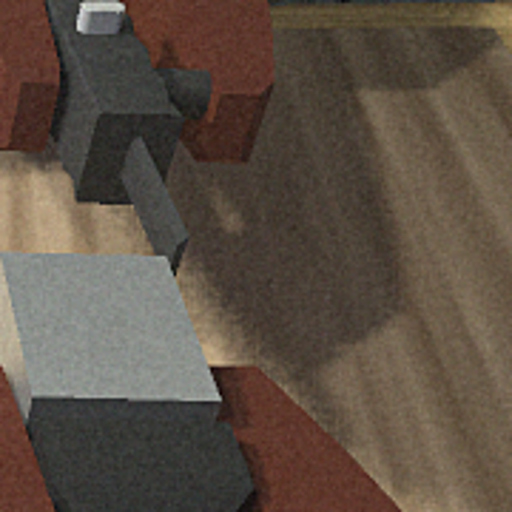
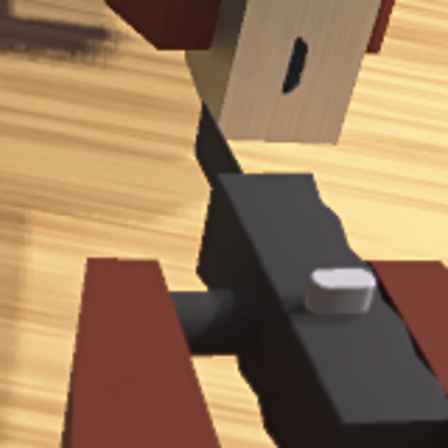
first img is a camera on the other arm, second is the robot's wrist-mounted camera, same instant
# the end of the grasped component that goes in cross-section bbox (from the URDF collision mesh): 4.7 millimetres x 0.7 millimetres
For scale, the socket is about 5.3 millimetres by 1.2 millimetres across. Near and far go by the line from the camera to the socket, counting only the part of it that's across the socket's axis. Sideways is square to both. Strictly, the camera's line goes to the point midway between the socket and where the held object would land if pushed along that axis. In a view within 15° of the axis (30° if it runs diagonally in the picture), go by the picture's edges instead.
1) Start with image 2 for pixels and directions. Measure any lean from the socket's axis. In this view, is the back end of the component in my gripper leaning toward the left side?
No
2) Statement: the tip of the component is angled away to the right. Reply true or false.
false
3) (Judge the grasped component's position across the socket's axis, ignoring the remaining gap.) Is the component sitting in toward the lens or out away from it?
in
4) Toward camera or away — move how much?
5.3 mm away from the camera.
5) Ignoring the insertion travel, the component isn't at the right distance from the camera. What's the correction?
Move it farther from the camera.
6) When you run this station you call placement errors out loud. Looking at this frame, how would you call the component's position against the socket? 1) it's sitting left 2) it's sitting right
1
